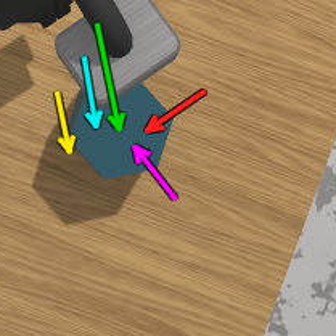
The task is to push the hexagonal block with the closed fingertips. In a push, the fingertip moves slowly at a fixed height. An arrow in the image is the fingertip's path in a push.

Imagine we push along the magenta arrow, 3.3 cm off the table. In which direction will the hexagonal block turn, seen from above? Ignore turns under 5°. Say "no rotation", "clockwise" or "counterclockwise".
no rotation
